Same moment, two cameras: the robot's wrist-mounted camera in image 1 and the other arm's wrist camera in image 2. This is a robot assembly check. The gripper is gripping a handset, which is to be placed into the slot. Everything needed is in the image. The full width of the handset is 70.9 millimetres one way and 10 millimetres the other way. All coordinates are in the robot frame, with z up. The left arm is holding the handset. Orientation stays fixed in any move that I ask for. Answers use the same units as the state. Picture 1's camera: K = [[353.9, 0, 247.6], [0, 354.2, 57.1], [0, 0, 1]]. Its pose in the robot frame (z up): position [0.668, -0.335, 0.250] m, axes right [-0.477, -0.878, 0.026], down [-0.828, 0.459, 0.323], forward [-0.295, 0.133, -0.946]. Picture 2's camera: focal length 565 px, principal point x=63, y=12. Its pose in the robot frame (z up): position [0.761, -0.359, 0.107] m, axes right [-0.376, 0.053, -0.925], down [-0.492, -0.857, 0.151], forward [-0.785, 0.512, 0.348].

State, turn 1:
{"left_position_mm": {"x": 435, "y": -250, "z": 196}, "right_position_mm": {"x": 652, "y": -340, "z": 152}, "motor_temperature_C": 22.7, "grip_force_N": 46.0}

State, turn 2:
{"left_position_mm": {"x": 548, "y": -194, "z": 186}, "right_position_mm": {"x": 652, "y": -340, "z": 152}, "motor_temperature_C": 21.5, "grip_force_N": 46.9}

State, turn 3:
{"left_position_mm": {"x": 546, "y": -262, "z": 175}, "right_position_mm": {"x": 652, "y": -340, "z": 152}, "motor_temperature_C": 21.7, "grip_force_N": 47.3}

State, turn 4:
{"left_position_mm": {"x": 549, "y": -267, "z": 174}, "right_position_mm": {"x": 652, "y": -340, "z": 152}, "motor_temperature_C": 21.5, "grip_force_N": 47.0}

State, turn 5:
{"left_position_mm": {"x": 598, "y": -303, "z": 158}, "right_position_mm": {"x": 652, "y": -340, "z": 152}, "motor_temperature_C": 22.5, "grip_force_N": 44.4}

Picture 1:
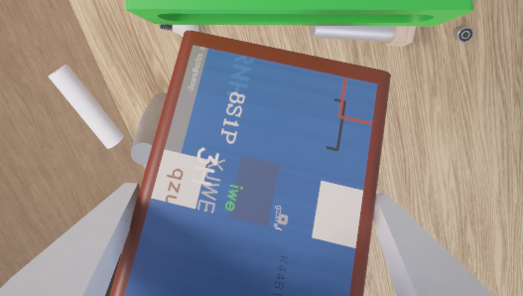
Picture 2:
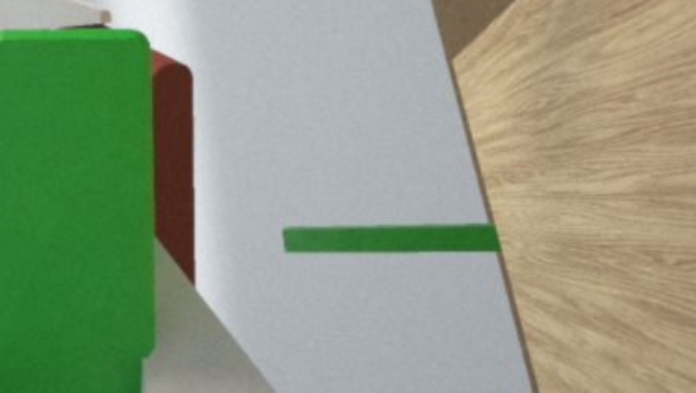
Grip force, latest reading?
44.4 N
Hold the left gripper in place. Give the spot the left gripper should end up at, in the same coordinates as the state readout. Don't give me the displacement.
{"x": 598, "y": -303, "z": 158}
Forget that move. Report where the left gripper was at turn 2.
{"x": 548, "y": -194, "z": 186}
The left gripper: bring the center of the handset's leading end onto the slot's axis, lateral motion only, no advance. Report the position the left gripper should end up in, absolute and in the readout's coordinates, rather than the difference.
{"x": 608, "y": -306, "z": 182}
